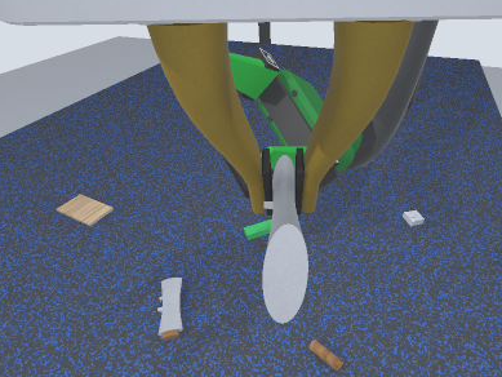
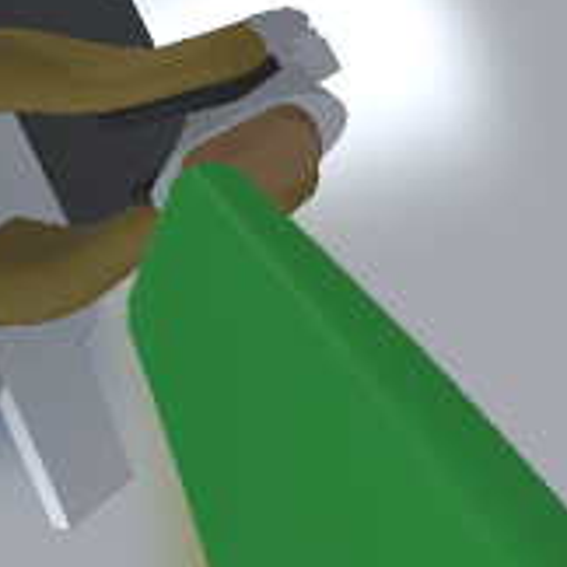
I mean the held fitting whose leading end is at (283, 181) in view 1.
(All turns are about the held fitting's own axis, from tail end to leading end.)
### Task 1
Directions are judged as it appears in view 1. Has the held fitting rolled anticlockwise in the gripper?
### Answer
no
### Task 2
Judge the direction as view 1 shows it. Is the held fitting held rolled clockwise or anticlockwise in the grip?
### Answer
clockwise
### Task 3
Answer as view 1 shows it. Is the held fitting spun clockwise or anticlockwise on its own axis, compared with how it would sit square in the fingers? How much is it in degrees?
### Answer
4 degrees clockwise
